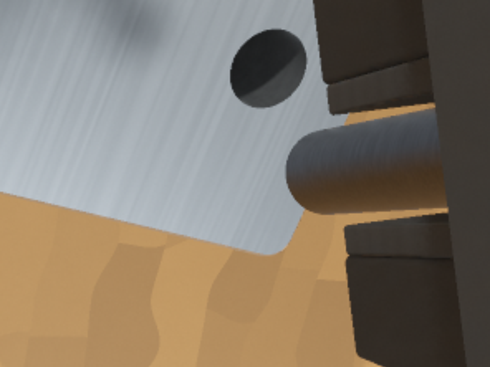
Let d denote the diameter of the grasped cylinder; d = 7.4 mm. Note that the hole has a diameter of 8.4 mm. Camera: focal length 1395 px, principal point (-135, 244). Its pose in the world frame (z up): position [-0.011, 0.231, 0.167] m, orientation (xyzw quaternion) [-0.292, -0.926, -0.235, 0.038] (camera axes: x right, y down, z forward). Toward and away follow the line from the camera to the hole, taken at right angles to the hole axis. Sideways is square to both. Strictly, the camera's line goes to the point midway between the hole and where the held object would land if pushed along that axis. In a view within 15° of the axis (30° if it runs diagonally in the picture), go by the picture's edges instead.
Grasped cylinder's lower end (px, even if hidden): (322, 172)
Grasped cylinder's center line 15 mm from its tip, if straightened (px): (417, 243)

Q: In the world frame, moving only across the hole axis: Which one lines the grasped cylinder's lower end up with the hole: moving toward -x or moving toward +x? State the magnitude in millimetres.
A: -x, 5.6 mm

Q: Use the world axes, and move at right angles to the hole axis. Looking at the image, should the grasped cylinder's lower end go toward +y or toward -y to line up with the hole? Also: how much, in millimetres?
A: +y, 0.4 mm
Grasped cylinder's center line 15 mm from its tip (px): (408, 161)

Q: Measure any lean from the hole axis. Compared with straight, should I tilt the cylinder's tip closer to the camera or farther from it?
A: Closer to the camera.

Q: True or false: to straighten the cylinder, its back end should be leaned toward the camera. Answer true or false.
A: false
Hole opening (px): (268, 69)
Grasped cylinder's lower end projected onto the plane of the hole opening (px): (219, 97)

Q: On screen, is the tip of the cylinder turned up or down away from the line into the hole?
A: down

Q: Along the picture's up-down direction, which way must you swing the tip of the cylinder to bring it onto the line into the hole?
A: Upward

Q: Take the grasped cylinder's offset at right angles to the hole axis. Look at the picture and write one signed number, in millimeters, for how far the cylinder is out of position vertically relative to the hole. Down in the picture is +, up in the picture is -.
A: +5.0 mm

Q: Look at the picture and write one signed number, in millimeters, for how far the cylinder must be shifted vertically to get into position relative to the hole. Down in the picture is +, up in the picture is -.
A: -5.0 mm
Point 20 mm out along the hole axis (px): (373, 137)
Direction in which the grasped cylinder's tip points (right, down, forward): [-0.12, 0.01, 0.99]
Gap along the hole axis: 20.9 mm

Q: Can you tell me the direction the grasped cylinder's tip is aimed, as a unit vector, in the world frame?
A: [0.17, 0.40, -0.90]

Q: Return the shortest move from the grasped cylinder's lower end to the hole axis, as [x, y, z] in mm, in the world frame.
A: [-5.6, 0.4, 0.0]

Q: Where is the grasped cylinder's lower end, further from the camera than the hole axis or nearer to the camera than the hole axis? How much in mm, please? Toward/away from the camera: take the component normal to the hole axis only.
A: Nearer, 2.6 mm
